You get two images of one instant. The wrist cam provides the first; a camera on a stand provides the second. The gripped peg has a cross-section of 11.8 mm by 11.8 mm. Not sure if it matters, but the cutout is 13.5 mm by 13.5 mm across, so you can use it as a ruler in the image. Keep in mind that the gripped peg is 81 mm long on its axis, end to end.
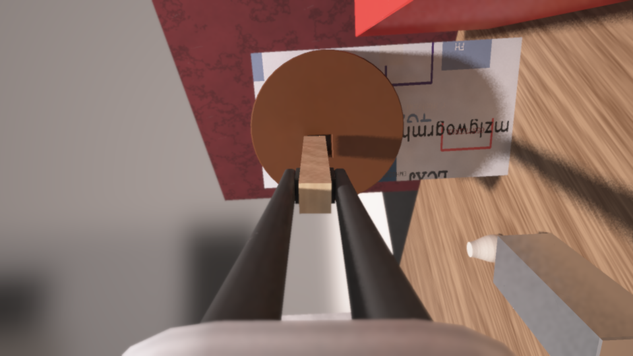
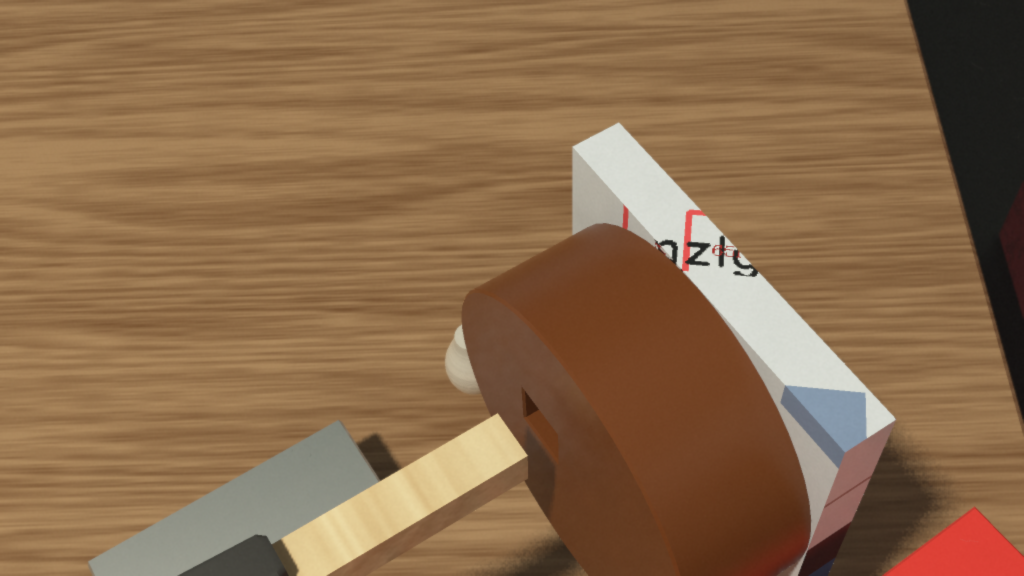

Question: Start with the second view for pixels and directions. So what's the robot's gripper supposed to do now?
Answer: Turn the gripped peg 3 degrees counterclockwise, as seen from its back end. Shift the gripped peg 0.001 m toward the top of the picture and 0.004 m to the far side. Then slide it straight in.
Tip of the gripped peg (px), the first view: (314, 146)
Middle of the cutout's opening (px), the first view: (320, 146)
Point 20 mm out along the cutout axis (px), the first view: (321, 155)
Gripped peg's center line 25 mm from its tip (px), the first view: (314, 158)
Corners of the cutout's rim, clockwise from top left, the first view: (308, 135), (331, 134), (332, 157), (309, 158)
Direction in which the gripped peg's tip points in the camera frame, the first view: [0.00, -0.32, 0.95]
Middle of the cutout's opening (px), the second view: (540, 425)
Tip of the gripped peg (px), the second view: (512, 446)
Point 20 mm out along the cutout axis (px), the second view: (462, 471)
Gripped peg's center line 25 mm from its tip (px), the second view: (412, 505)
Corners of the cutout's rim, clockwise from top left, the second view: (522, 388), (556, 434), (557, 462), (524, 418)
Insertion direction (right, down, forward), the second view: [0.84, -0.46, 0.28]
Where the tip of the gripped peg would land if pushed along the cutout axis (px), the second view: (545, 426)
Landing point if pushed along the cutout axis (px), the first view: (314, 143)
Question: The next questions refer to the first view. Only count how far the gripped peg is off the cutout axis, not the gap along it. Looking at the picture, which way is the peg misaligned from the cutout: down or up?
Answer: Up
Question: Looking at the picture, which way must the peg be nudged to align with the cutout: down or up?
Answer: Down
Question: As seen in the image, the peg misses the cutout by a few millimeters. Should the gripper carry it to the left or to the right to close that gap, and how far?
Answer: To the right, 3 mm
